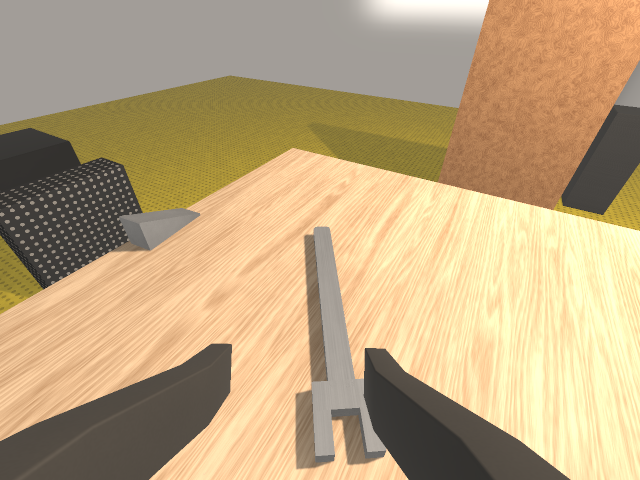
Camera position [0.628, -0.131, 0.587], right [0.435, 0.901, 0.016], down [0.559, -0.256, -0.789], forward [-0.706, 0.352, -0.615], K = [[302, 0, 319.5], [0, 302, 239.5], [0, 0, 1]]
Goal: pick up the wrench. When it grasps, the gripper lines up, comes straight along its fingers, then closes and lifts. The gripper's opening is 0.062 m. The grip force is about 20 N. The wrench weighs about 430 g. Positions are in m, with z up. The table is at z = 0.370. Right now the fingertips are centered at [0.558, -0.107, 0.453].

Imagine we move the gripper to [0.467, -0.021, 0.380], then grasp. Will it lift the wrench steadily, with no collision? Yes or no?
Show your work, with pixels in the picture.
Open fingertips: [314, 287] and [381, 289]
Their height above the table: 0.010 m
Way in: clear.
The fingers overlap it by 0.015 m from their tips.
Width at the pads: 0.019 m
Once gripped, the pads press on it head-on.
Weight: about 430 g
Center of mass: [332, 315]
The pads can hold that.
Answer: Yes
